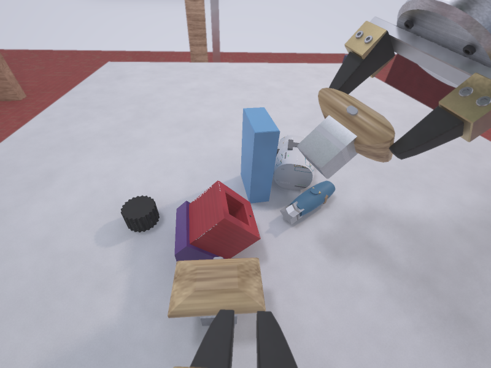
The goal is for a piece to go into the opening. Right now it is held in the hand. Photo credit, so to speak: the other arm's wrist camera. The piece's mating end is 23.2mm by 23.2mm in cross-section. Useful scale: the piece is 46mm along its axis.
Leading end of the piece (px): (312, 163)
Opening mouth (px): (237, 208)
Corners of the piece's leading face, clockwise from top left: (296, 147), (319, 168), (326, 178), (306, 158)
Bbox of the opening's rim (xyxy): [225, 191, 250, 225]
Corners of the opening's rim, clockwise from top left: (225, 191), (244, 203), (250, 225), (229, 213)
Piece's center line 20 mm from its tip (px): (335, 142)
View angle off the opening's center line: 66°
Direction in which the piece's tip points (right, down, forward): [-0.70, 0.68, 0.22]
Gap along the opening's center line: 65 mm
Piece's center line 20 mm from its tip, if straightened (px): (338, 144)
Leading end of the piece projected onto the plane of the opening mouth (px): (241, 214)
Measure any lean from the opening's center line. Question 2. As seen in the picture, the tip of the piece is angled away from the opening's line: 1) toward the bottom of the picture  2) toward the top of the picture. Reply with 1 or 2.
1
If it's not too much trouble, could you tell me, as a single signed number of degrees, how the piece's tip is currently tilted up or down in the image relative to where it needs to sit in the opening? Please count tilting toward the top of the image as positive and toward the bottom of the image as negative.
-6°
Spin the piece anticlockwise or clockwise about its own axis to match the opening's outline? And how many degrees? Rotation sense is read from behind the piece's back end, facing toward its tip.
20° clockwise
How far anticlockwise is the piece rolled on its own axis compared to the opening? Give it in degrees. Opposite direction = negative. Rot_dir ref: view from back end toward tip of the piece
20
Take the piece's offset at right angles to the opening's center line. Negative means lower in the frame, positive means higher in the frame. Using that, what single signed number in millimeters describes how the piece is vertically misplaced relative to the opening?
-5 mm
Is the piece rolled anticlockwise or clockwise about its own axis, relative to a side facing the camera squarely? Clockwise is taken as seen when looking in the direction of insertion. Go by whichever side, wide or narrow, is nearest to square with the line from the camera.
Clockwise
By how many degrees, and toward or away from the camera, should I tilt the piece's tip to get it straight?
6 degrees, away from the camera.
